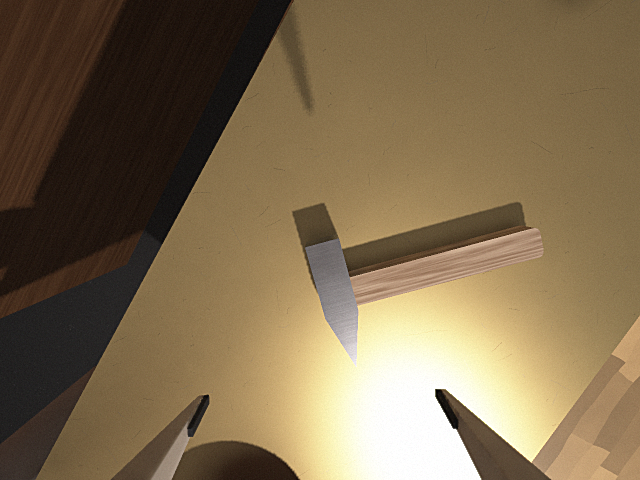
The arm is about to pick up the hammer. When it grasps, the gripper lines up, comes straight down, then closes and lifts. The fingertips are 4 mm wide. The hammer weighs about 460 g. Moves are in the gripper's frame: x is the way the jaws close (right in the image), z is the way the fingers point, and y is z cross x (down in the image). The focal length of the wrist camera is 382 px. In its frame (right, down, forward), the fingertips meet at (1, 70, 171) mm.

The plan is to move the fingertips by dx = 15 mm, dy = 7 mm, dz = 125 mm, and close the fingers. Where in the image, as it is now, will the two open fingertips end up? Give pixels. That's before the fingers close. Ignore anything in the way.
(274, 316) and (404, 313)

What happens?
It's held firmly, and lifts cleanly.
